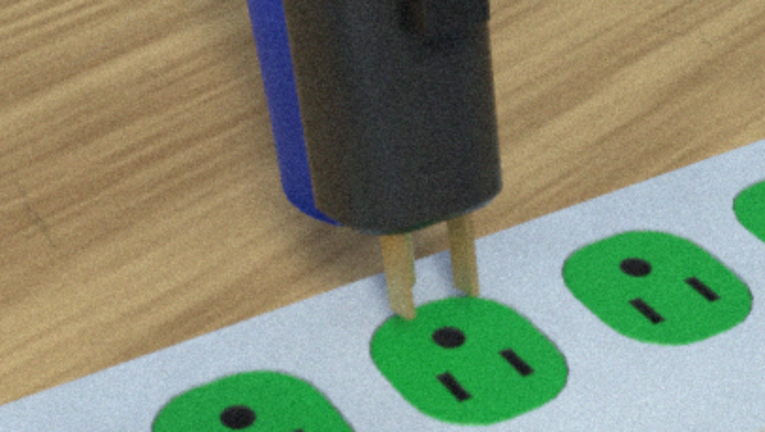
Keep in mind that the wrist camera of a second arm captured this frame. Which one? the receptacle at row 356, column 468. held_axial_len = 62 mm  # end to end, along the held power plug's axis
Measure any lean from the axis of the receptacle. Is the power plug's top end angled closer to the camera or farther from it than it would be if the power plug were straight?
It's angled farther from the camera.

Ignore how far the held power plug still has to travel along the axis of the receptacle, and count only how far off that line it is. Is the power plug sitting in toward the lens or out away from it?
out

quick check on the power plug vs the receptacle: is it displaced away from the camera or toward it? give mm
away from the camera, 11.6 mm

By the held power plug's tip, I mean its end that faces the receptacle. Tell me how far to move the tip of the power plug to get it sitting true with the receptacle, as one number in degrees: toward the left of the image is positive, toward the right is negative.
10.7°

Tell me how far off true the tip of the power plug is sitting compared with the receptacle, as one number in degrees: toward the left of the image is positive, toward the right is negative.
-10.7°

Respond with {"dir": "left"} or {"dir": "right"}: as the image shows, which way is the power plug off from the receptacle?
{"dir": "left"}
